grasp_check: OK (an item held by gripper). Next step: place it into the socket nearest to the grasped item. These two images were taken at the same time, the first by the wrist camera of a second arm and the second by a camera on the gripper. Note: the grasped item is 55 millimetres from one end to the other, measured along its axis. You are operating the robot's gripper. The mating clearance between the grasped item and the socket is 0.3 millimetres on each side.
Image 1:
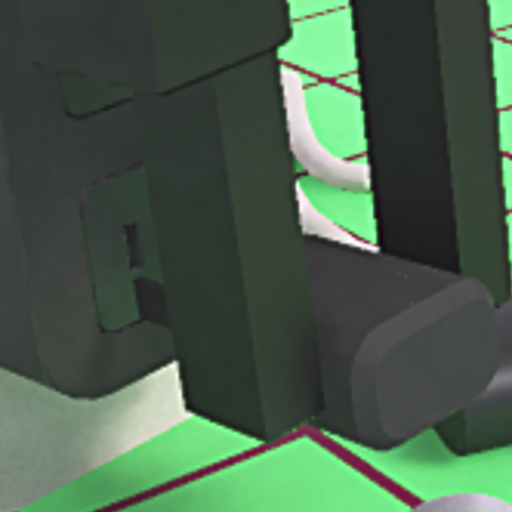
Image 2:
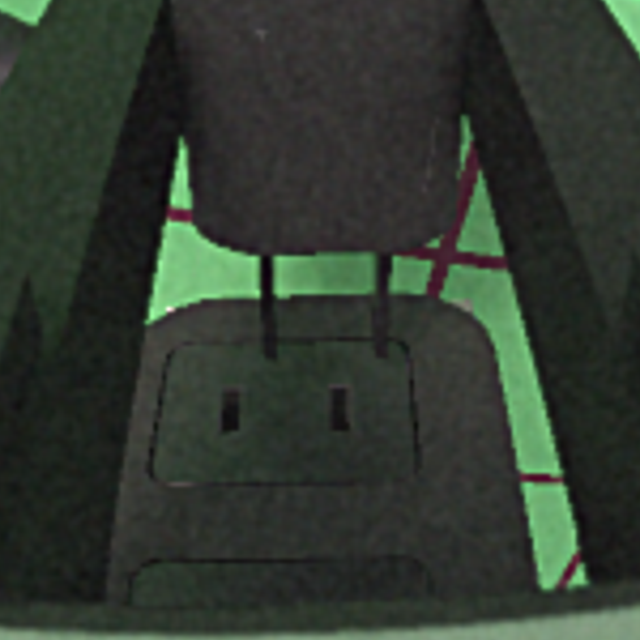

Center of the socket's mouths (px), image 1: [166, 231]
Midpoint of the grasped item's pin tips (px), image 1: [171, 280]
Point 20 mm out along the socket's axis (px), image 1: [257, 261]
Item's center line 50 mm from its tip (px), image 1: [413, 359]
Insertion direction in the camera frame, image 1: [-0.74, -0.22, 0.64]
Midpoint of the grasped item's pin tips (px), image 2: [325, 343]
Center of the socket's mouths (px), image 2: [285, 407]
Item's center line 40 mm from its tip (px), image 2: [321, 33]
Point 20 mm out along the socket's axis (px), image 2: [273, 274]
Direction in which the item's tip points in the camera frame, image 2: [0.00, 0.85, 0.52]
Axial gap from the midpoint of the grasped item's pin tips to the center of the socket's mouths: 5.9 mm
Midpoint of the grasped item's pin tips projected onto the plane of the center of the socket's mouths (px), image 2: [327, 379]
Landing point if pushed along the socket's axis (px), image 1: [146, 271]
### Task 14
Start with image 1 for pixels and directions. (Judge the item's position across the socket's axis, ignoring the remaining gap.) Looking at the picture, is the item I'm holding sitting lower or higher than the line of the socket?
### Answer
lower
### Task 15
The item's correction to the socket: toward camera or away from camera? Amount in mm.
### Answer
Away from camera, 1.4 mm.
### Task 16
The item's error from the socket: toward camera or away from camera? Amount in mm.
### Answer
Toward camera, 1.4 mm.
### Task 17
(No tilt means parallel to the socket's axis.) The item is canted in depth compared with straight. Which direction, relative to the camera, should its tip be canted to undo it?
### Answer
Toward the camera
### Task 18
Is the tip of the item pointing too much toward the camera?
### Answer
No
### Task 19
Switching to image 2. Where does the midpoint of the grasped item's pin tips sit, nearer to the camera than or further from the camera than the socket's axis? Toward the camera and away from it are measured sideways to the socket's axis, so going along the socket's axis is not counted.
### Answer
Further
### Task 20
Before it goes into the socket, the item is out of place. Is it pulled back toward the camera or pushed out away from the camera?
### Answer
Pushed out
